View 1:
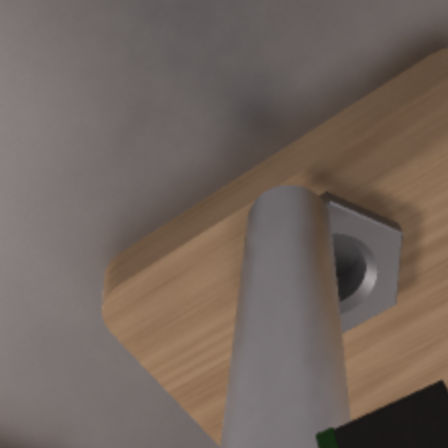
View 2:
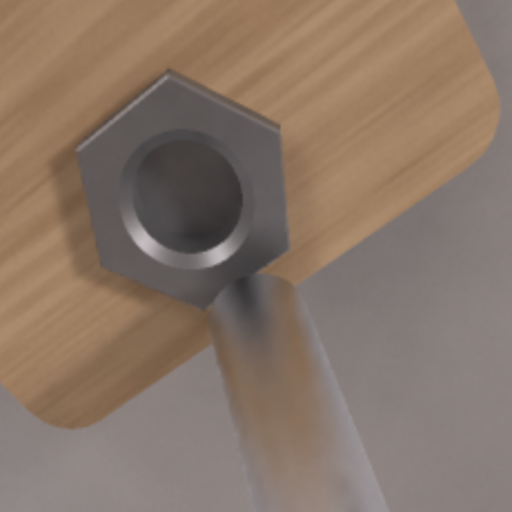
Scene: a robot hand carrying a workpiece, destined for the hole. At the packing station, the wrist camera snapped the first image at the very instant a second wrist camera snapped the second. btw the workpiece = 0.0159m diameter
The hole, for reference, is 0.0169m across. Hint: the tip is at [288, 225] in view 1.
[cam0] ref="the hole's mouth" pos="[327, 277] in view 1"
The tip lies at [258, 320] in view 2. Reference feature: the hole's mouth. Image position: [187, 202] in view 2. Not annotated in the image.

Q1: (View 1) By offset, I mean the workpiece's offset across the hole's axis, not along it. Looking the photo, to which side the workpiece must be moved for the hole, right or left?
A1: Right
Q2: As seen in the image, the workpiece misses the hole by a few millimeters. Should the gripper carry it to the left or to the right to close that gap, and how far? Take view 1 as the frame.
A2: To the right, 4.5 mm
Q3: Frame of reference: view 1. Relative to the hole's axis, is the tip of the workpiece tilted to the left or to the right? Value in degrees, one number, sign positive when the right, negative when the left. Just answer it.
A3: 6
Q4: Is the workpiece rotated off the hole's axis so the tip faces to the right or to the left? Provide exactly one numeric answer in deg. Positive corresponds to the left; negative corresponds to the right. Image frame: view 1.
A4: -6
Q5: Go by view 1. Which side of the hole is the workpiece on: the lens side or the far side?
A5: the lens side
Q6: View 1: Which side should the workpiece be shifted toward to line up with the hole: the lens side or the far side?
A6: the far side
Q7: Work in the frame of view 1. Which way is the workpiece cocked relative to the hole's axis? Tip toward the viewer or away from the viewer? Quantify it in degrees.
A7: 9° away
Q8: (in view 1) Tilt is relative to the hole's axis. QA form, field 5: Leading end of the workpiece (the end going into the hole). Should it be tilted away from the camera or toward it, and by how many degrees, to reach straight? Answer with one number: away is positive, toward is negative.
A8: -9°
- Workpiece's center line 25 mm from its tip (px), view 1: [288, 284]
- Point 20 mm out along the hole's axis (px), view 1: [345, 334]
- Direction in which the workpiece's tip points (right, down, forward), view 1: [0.09, -0.53, 0.84]
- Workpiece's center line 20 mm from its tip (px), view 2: [281, 391]
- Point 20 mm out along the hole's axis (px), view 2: [180, 249]
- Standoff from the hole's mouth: 6.7 mm
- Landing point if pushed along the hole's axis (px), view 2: [257, 303]
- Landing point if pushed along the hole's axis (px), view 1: [283, 208]
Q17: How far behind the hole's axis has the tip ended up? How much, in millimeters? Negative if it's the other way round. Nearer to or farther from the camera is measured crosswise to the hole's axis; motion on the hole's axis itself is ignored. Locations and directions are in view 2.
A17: 15.2
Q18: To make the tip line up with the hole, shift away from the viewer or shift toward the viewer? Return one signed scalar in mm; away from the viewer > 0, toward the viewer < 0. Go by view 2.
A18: -15.2
